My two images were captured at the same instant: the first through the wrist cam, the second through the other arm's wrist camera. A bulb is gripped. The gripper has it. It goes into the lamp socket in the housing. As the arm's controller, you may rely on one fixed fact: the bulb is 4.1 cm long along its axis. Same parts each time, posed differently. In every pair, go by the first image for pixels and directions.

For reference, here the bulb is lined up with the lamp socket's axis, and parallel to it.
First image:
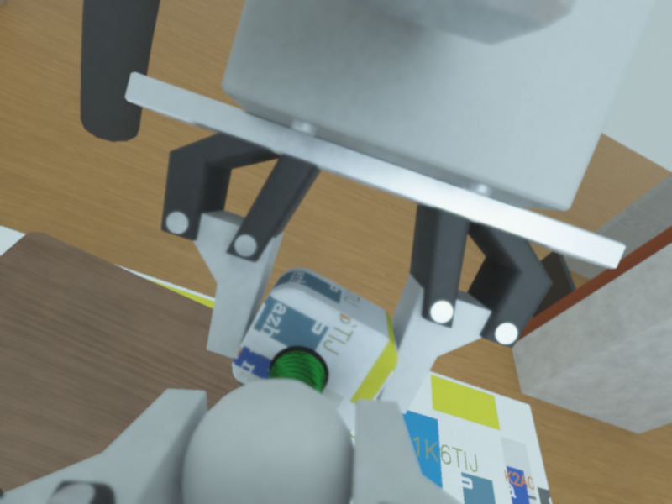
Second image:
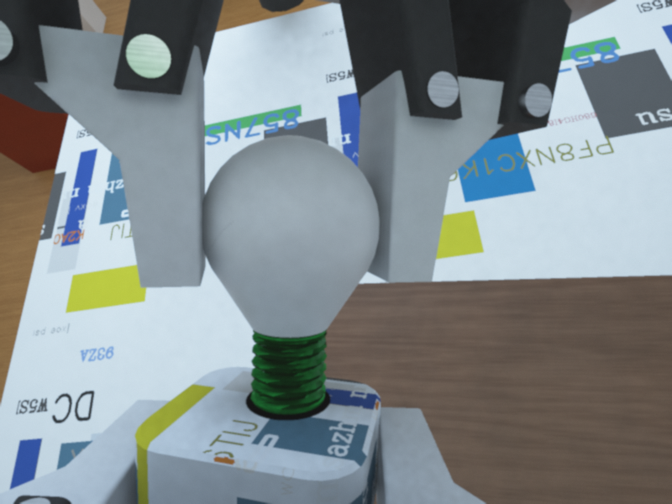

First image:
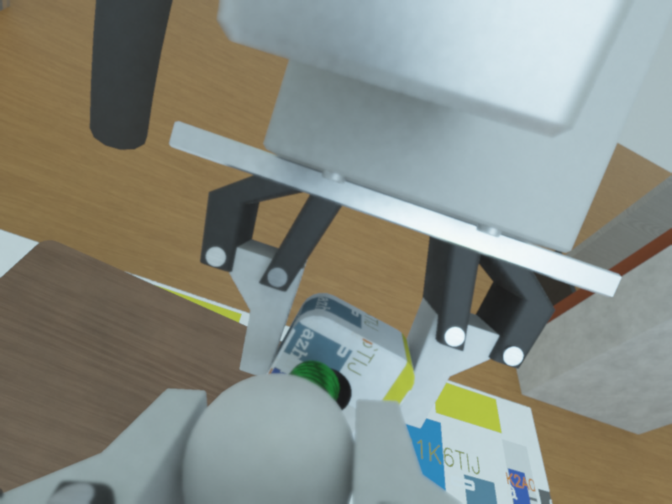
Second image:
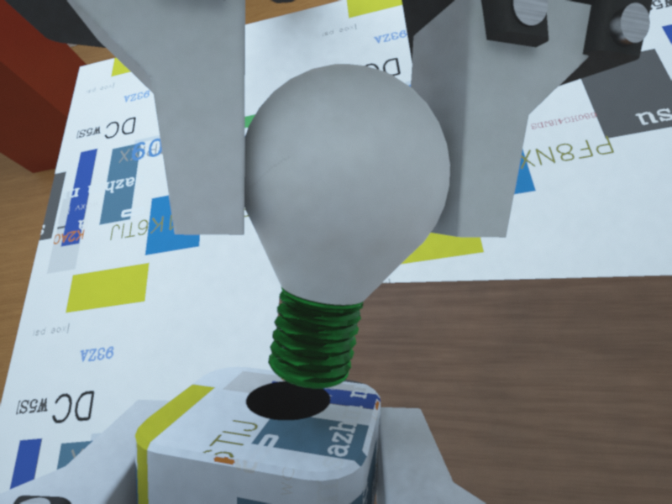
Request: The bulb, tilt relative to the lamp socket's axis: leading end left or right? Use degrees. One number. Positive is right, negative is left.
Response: 8
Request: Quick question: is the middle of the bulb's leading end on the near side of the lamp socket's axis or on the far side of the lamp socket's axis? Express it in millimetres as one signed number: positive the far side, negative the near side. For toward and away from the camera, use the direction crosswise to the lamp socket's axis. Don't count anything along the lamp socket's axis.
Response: -6.5
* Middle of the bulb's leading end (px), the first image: (313, 384)
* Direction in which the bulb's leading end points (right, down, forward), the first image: [0.19, -0.13, 0.97]

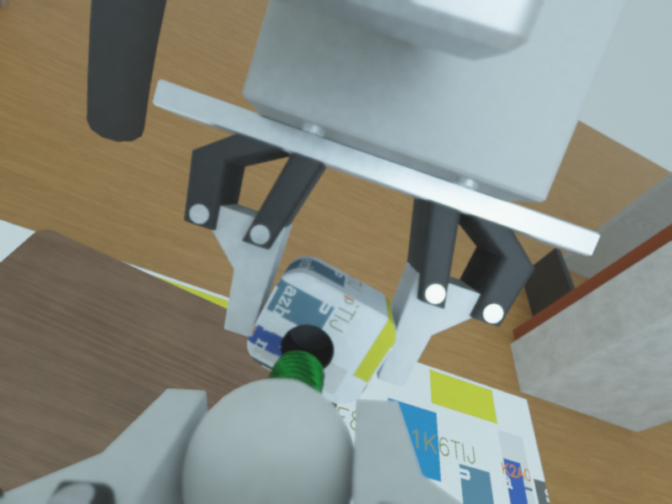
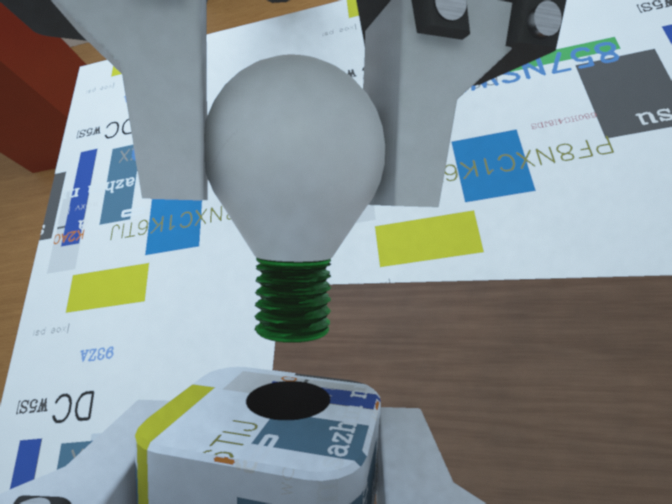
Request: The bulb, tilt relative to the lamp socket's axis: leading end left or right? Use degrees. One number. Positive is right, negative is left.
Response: 0
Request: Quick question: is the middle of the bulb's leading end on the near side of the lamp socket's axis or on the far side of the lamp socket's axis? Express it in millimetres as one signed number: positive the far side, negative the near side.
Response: 0.1
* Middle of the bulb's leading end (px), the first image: (298, 373)
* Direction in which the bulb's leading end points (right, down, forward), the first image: [0.07, -0.26, 0.96]

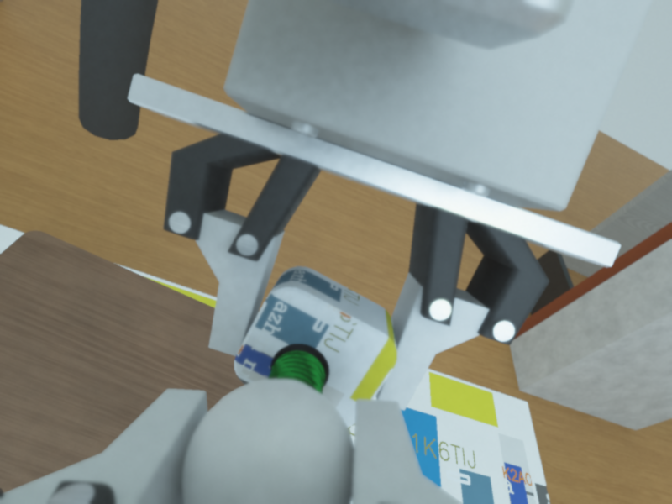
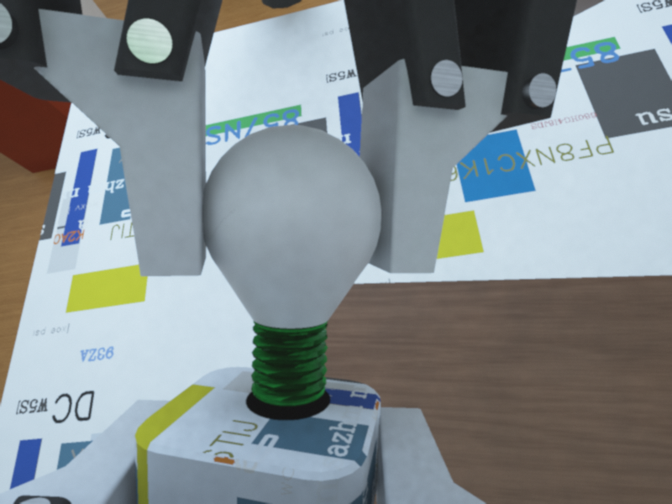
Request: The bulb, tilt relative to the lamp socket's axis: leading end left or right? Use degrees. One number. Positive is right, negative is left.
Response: 0
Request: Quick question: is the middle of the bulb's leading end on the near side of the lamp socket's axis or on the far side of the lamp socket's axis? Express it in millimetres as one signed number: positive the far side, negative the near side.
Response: -0.2
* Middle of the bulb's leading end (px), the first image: (298, 373)
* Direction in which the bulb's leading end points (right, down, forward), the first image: [0.07, -0.26, 0.96]

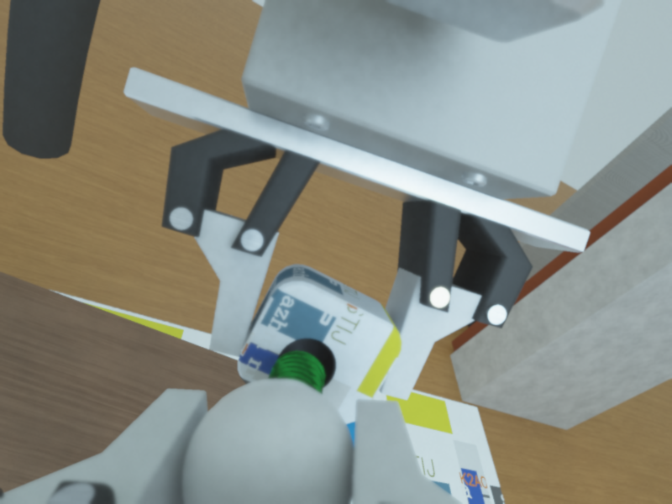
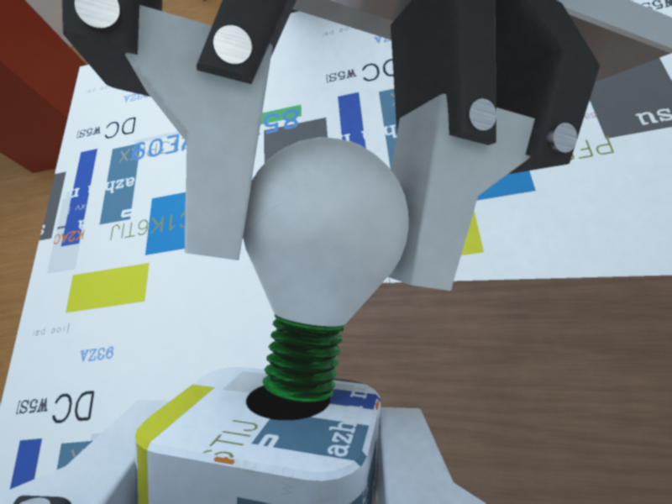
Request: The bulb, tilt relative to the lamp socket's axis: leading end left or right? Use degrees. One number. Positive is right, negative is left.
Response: 9
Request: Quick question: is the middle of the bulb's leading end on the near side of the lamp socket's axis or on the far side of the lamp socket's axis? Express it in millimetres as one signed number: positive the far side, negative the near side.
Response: 1.2
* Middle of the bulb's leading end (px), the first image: (298, 373)
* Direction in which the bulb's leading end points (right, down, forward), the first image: [0.07, -0.26, 0.96]
